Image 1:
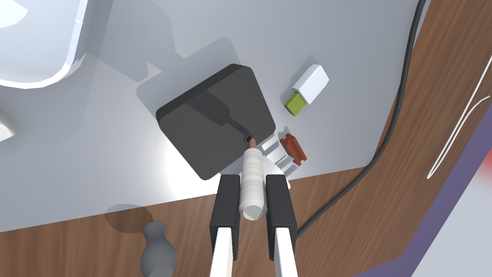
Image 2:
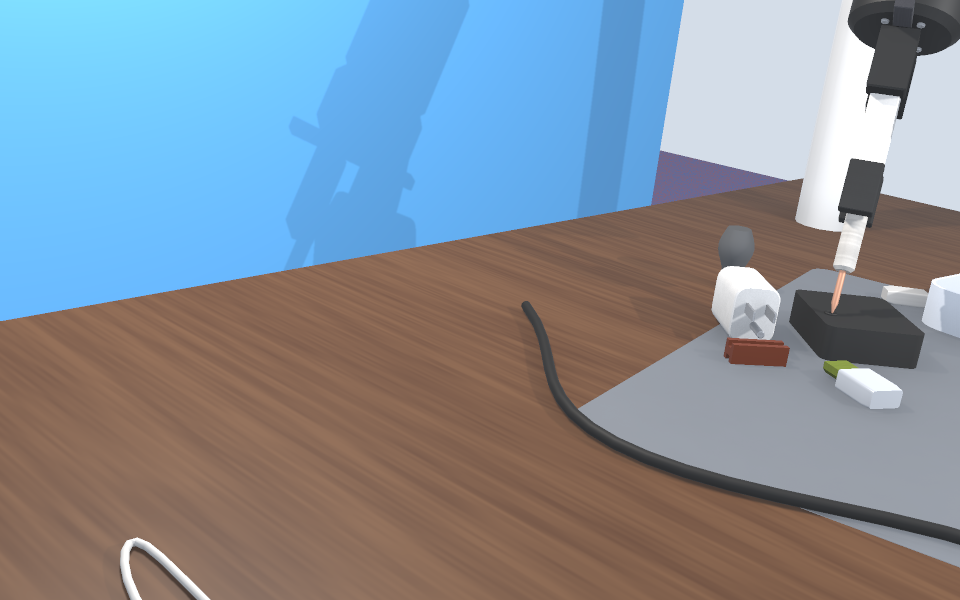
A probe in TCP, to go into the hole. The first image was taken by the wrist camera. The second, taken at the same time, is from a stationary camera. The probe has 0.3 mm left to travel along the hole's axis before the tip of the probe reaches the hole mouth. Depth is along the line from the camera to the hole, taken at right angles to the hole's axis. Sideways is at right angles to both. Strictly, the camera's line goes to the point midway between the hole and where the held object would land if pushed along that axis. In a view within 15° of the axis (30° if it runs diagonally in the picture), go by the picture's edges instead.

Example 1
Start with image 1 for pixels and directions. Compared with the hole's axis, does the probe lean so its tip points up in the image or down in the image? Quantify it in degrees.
Up, 20 deg

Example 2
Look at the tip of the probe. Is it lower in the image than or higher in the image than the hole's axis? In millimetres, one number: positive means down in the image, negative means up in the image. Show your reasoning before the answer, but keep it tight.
Tip at (252, 137), hole at (249, 139)
Gap along the axis ≈ 0.3 mm
Pushed straight in, it lands at (252, 137)
Its miss has a component of 3.5 px up in the image
Scale that way ≈ 1.26 px/mm
Offset = 3.5 / 1.26 = 2.8 mm
Answer: -2.8

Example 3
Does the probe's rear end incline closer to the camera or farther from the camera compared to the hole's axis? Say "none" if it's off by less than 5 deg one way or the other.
Closer

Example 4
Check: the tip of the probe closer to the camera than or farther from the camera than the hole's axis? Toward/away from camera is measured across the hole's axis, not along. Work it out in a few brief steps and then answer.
Image 1: tip at (252, 137), hole at (249, 139)
Image 2: tip at (832, 313), hole at (831, 312)
Let g be the gap along the axis, d the offset away from image 1's camera, and s the offset downward in image 1
s ≈ -2.7 mm
In image 1 it looks 1.2 mm out along the axis: 0.59 g + 0.81 d + 0.01 s = 1.2
In image 2 it looks -0.5 mm out along the axis: 0.96 g - 0.18 d + 0.21 s = -0.5
Solving: g = 0.3 mm, d = 1.3 mm
Answer: Farther
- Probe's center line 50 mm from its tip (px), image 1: (252, 174)
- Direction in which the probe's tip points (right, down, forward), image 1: [0.02, -0.42, 0.91]
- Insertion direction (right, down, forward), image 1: [-0.45, -0.37, 0.82]
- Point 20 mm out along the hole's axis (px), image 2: (838, 281)
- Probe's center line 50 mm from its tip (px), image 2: (851, 237)
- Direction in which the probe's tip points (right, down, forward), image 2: [-0.29, 0.95, -0.13]
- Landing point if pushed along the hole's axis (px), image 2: (832, 313)

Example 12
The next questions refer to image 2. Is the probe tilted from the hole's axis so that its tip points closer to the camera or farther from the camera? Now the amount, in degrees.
Closer, 28 deg

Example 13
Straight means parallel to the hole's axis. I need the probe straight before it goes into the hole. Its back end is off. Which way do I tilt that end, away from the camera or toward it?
Toward the camera.

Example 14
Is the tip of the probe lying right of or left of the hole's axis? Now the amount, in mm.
Right, 0.8 mm

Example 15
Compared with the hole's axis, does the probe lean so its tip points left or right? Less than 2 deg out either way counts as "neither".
neither
